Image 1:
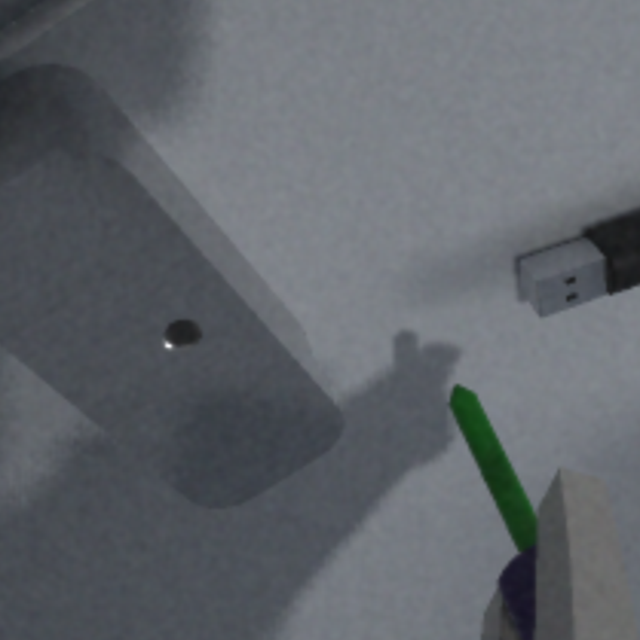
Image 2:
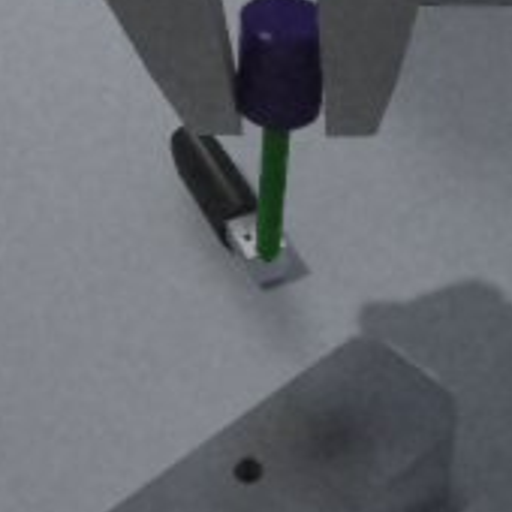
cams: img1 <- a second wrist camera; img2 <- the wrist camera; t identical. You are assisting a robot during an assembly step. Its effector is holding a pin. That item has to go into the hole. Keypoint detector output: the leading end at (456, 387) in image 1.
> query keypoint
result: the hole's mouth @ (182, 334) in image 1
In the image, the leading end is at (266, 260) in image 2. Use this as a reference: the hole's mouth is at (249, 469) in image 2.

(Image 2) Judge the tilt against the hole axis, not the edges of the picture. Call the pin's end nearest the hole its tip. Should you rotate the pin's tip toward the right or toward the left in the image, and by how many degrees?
Toward the right, 7°
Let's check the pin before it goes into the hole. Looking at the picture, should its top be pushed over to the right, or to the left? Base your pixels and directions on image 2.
Left
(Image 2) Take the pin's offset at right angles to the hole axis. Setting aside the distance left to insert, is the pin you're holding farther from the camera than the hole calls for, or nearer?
Farther
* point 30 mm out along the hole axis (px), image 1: (243, 508)
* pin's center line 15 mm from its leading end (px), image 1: (497, 472)
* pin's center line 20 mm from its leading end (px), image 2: (274, 161)
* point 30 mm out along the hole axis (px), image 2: (231, 331)
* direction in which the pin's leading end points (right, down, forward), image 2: [-0.14, 0.65, 0.74]
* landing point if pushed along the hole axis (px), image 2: (269, 297)
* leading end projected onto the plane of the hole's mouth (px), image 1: (434, 348)
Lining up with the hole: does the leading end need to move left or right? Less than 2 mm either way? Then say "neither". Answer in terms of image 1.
left
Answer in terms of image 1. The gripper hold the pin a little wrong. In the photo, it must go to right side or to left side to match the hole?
Left side
